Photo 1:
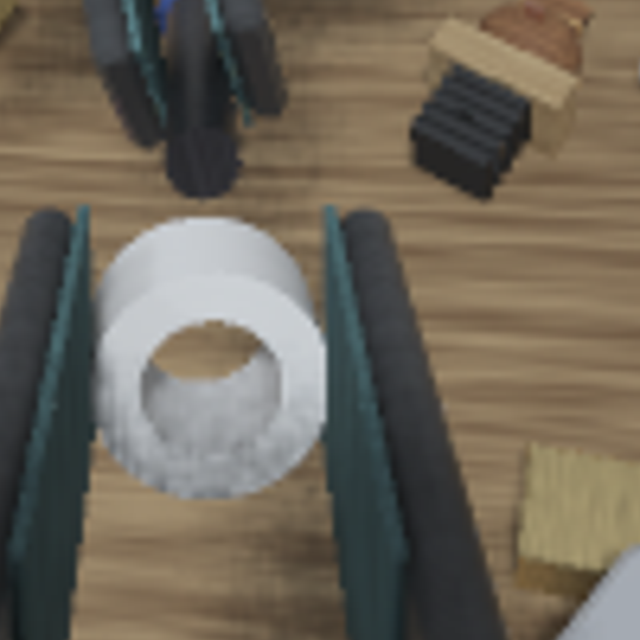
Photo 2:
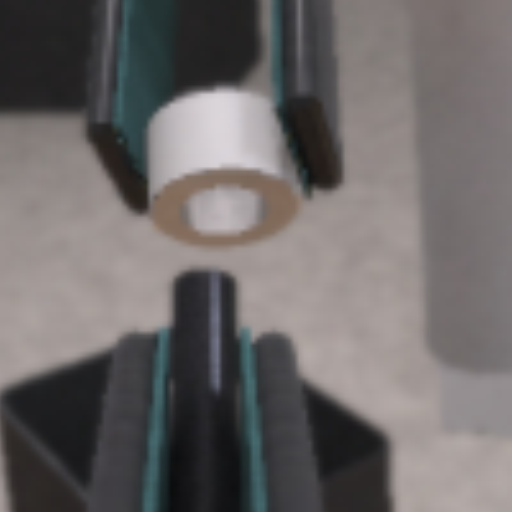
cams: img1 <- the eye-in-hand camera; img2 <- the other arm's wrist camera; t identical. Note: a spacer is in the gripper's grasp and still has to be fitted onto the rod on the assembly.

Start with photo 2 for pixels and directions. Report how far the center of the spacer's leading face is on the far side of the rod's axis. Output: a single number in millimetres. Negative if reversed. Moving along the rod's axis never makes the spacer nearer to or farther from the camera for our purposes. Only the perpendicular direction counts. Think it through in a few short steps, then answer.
Photo 2: leading end at (224, 211), rod at (204, 284)
Photo 1: leading end at (202, 321), rod at (202, 163)
Let g be the gap along the axis, d the offset away from photo 2's camera, and s the offset to the right in photo 2
s ≈ 2.0 mm
In photo 2 it looks 7.6 mm out along the axis: 0.88 g - 0.47 d = 7.6
In photo 1 it looks 11.3 mm out along the axis: 0.36 g + 0.91 d + 0.18 s = 11.3
Solving: g = 12.4 mm, d = 7.1 mm
Answer: +7.1

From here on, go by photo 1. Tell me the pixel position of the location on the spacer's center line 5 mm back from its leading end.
(206, 353)

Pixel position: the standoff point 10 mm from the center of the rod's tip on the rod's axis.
(205, 213)

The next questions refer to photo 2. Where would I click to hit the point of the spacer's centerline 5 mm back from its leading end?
(221, 171)

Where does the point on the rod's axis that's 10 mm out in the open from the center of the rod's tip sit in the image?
(204, 195)

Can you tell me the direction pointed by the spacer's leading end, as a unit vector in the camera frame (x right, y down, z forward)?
[0.05, 0.78, -0.62]

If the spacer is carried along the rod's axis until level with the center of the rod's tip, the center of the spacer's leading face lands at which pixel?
(225, 318)

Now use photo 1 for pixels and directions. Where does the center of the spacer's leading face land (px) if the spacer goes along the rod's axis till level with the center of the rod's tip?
(199, 249)

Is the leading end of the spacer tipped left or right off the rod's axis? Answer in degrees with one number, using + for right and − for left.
-3

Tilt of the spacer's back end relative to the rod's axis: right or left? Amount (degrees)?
right, 3°
